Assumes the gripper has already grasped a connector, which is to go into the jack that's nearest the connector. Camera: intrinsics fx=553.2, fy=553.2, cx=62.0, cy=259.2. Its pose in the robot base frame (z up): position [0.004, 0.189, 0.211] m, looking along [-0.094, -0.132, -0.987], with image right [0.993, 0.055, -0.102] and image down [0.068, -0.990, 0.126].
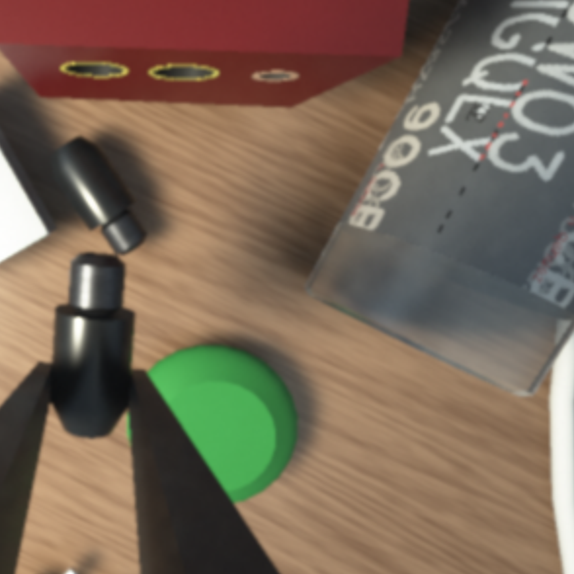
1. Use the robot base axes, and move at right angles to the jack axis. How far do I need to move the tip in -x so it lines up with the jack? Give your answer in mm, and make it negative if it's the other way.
3.8
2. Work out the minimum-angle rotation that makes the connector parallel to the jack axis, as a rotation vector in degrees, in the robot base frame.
[0, 0, 0]
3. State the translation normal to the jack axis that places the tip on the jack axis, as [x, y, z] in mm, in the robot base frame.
[-3.8, 0.0, 0.1]
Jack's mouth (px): x=94, y=69
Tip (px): x=98, y=254
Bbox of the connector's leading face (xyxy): [79, 252, 118, 257]
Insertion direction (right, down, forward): [0.06, -0.99, -0.13]
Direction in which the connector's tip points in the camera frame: [0.06, -0.99, -0.13]
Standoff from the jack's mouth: 43.6 mm
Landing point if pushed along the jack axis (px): x=110, y=70
